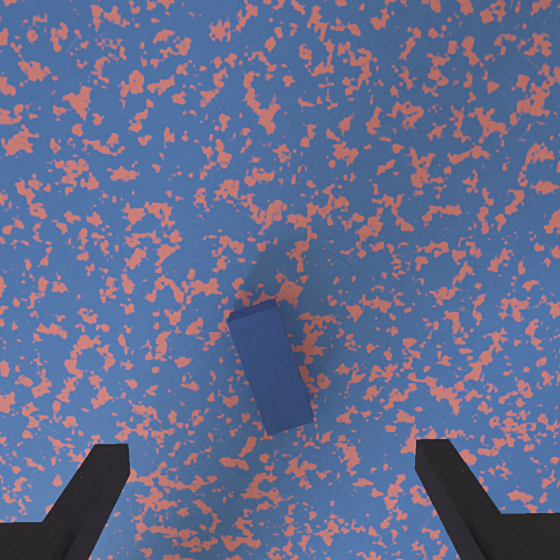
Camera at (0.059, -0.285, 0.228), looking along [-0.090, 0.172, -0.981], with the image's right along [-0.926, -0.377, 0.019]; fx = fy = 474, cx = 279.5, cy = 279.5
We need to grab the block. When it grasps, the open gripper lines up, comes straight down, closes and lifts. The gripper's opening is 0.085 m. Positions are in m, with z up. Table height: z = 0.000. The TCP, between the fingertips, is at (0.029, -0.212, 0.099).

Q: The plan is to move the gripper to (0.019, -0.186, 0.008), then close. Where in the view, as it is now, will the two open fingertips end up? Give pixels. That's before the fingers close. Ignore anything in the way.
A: (184, 405) and (355, 402)

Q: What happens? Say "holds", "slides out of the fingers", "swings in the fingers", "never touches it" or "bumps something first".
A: holds
